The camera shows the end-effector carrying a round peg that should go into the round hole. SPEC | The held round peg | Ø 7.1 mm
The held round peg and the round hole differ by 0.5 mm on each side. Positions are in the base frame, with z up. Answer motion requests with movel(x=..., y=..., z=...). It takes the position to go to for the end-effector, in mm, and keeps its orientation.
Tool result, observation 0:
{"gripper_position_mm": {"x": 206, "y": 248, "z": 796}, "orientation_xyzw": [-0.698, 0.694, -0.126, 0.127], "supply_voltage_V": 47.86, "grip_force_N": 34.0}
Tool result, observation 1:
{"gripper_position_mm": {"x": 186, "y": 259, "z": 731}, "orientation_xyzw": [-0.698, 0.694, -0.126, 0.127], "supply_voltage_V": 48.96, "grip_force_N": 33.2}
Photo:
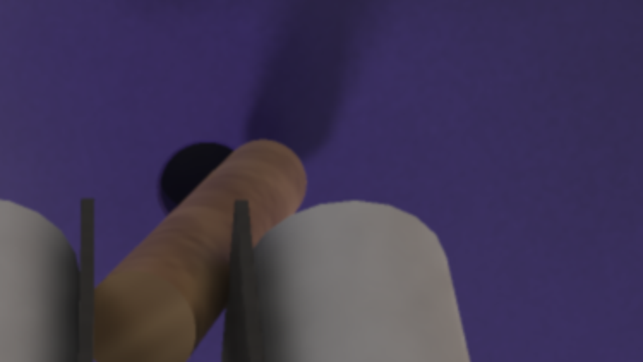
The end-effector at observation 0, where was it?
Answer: {"x": 206, "y": 248, "z": 796}
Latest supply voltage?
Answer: 48.96 V
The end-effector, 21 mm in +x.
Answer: movel(x=207, y=259, z=731)
